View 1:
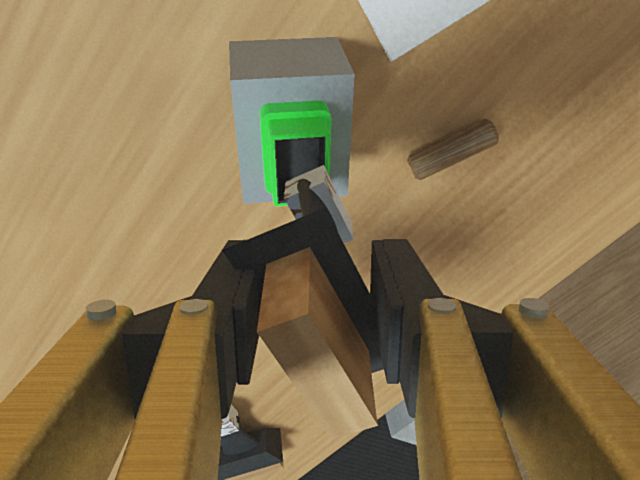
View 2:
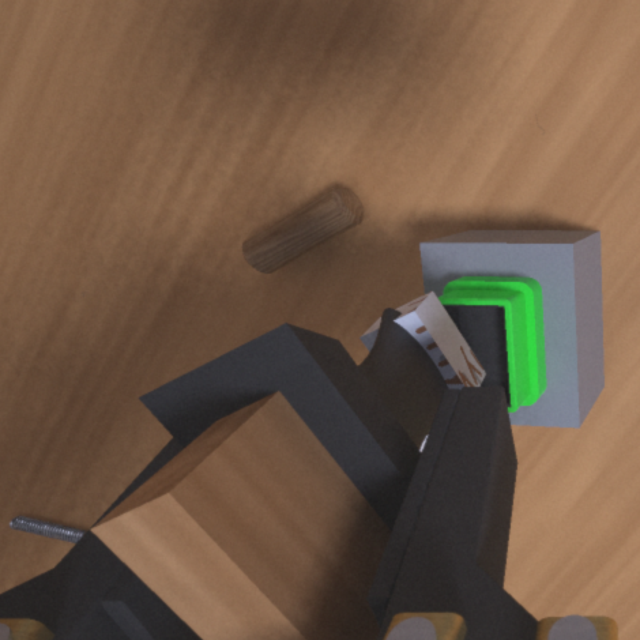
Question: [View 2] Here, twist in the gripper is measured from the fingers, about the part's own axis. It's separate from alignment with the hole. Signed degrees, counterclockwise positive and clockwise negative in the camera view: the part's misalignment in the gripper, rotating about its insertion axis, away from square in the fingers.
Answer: 24.9°
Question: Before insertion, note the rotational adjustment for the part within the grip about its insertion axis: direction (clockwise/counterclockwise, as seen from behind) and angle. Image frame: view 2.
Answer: Clockwise, 24.9°
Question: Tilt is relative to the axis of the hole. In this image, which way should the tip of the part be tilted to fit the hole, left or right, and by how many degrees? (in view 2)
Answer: Right, 7.9 degrees
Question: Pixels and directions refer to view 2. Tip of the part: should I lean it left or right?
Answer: Right.
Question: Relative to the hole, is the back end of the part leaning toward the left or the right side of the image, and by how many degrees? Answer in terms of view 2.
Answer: Toward the right side, 7.9 degrees
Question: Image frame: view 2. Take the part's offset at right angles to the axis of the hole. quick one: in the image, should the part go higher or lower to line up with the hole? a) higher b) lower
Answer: b
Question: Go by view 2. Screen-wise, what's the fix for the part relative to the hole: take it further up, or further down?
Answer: Take it further down on the screen.
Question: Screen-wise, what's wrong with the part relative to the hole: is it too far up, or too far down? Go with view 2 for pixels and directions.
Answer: It's too far up on the screen.
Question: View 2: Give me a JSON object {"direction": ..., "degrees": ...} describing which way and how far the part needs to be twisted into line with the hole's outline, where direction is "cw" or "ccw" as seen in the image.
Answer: {"direction": "cw", "degrees": 24.9}
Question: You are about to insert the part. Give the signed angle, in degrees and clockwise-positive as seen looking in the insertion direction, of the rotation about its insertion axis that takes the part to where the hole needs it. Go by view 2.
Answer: +24.9°
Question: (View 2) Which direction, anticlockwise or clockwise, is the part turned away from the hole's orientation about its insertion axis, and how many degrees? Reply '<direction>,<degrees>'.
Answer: anticlockwise,24.9
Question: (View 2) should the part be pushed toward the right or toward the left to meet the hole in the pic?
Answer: toward the right
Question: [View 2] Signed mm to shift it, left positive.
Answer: -5 mm
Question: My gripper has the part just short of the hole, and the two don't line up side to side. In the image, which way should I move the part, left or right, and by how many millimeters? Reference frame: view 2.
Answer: Right, 5 mm
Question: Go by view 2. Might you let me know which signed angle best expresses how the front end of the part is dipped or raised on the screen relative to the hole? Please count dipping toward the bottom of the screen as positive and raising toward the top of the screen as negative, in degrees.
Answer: -8.5°
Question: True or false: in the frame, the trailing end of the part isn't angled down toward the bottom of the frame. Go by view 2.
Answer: False
